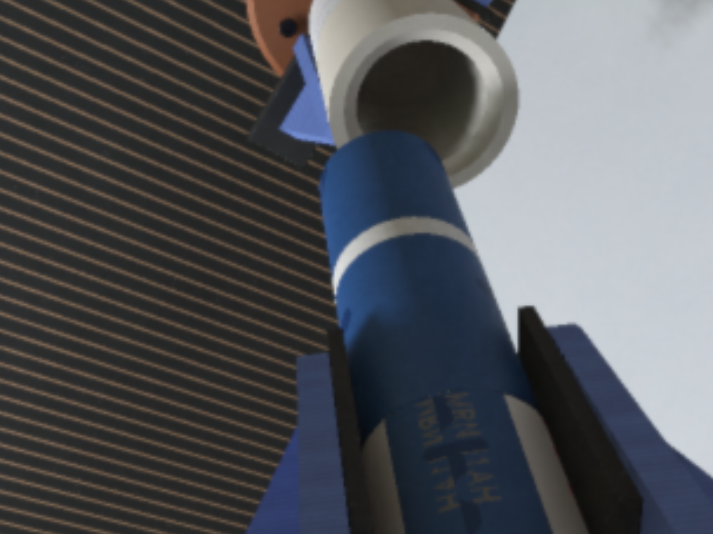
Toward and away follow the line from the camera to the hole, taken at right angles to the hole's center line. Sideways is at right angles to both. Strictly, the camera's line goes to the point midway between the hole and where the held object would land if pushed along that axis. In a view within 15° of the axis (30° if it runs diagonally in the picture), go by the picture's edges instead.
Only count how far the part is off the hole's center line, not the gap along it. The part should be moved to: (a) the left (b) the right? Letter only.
b
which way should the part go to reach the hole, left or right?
right
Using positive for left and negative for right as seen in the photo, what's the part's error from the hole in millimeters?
+9.8 mm
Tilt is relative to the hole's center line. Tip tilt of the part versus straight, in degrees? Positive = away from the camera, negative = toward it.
-10°
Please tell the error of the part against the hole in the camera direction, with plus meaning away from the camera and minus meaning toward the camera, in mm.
+6.3 mm
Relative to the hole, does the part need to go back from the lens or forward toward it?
Forward toward the lens, 6.3 mm.
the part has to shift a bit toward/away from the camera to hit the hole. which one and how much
toward, 6.3 mm
